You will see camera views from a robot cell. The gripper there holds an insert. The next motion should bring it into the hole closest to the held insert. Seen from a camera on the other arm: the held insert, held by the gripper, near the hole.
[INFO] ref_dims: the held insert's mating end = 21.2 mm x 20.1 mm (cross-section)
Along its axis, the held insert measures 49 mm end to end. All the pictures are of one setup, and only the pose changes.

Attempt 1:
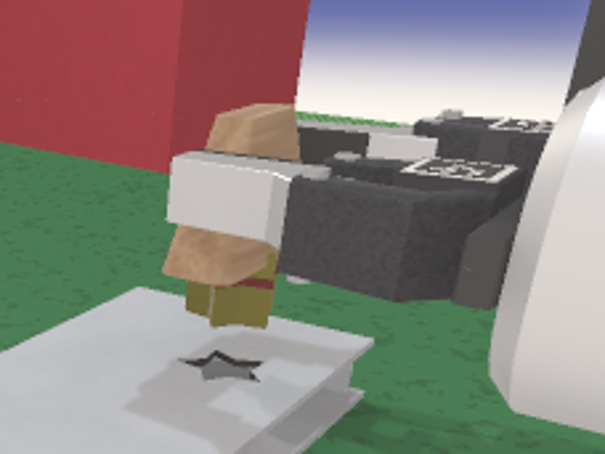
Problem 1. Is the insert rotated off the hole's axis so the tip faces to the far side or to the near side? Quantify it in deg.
0.0°
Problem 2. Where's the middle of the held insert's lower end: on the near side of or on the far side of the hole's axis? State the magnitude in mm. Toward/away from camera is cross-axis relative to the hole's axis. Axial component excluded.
0.0 mm
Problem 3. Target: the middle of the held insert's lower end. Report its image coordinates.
[230, 316]
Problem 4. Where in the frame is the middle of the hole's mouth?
[224, 366]
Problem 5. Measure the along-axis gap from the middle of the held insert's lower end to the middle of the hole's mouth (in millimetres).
13.4

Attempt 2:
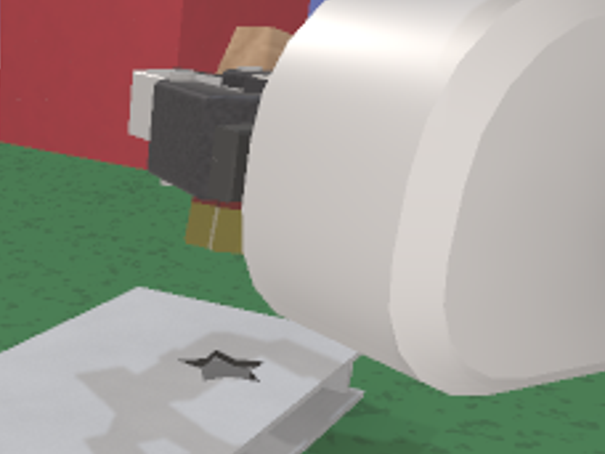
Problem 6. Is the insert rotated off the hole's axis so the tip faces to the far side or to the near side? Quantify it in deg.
10.8° to the near side
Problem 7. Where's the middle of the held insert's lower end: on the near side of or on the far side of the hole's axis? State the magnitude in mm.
1.0 mm to the far side
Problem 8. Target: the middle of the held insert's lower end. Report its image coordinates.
[230, 250]
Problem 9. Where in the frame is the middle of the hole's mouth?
[224, 366]
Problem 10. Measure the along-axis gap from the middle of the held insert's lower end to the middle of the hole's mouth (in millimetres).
29.6

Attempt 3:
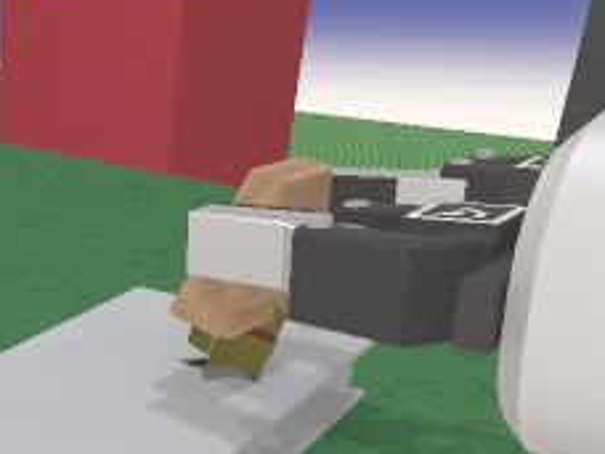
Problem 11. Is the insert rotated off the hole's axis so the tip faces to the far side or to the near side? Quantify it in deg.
4.2° to the far side
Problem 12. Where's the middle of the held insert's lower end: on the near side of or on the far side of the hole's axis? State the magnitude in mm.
2.4 mm to the far side
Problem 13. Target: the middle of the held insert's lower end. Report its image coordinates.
[229, 356]
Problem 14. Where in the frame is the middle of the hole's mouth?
[224, 366]
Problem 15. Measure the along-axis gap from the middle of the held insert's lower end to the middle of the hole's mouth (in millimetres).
2.0

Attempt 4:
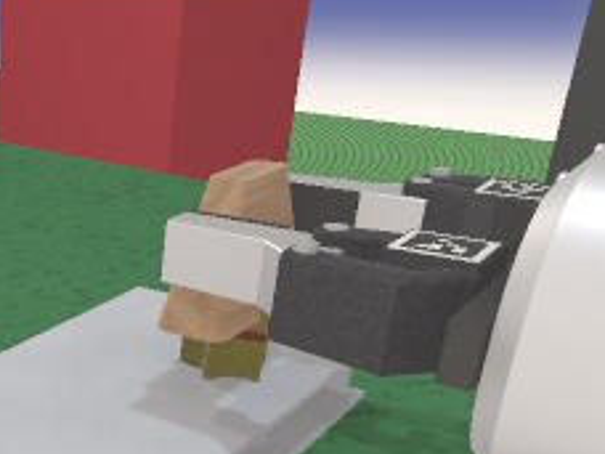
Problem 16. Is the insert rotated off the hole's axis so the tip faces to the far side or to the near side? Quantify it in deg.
0.1° to the far side
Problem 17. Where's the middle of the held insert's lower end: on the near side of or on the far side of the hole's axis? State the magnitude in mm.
0.1 mm to the near side
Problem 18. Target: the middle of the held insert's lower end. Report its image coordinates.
[224, 366]
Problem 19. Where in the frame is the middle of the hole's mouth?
[224, 366]
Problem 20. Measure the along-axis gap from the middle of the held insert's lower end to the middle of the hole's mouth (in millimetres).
0.2

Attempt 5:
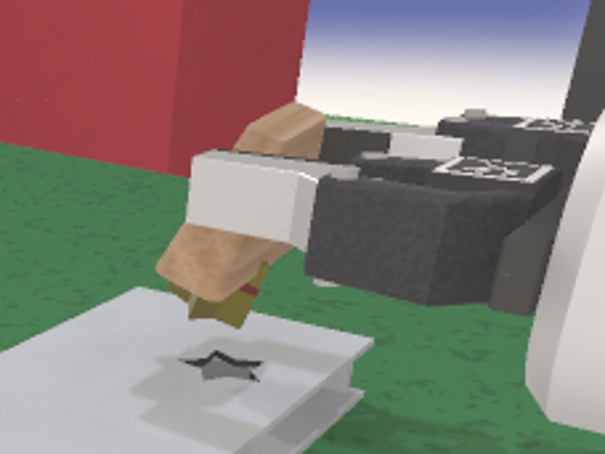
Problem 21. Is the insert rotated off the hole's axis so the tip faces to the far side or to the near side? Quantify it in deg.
12.6° to the far side
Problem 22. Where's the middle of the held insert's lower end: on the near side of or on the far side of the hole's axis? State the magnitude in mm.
2.1 mm to the far side
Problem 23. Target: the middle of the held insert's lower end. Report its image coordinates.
[209, 304]
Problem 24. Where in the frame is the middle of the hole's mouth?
[224, 366]
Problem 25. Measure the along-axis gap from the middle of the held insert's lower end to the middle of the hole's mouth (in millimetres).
15.2

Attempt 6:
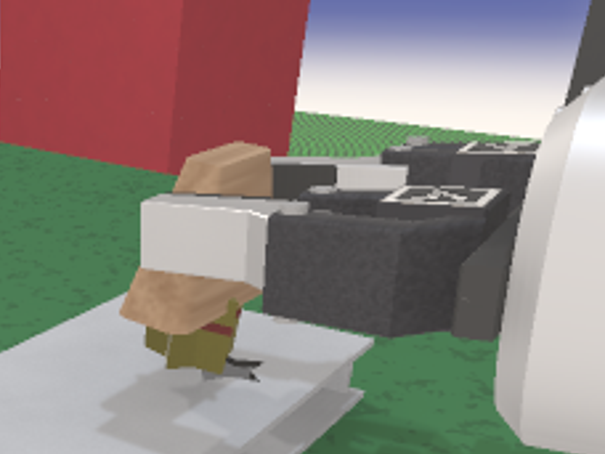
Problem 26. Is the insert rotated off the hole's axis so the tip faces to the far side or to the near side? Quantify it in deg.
2.4° to the far side
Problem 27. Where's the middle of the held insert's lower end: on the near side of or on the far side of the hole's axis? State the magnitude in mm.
11.6 mm to the near side
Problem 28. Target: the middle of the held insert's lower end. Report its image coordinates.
[188, 356]
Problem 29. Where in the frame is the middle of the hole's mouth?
[224, 366]
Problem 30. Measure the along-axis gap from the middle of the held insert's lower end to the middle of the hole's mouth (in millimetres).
6.4

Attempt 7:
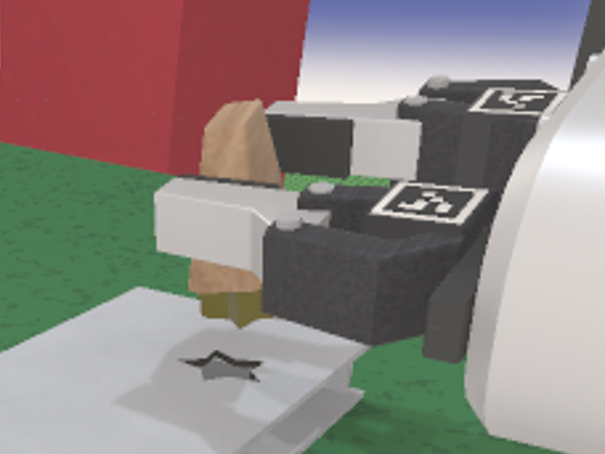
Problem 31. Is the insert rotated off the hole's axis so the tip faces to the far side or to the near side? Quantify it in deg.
4.4° to the far side
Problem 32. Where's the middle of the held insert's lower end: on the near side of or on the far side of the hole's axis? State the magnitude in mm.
5.4 mm to the far side
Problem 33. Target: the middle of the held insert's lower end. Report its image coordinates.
[247, 311]
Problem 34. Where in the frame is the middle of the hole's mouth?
[224, 366]
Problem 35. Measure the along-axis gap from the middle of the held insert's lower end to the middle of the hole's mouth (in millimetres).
13.1

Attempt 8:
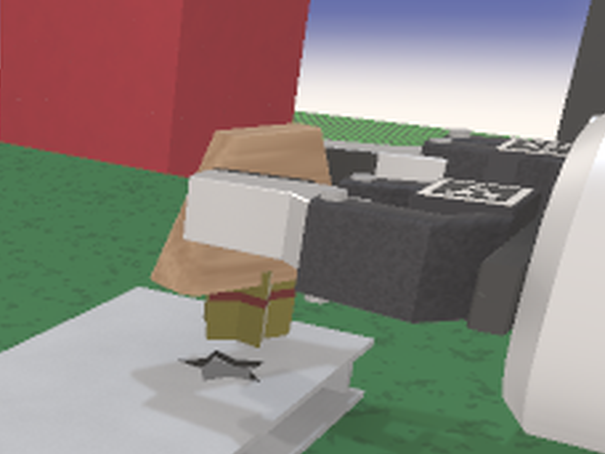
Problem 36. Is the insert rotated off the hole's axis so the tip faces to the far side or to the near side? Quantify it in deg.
0.0°
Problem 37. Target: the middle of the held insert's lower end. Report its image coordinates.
[241, 332]
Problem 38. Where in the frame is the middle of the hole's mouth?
[224, 366]
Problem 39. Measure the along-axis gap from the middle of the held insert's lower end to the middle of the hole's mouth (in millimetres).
9.1
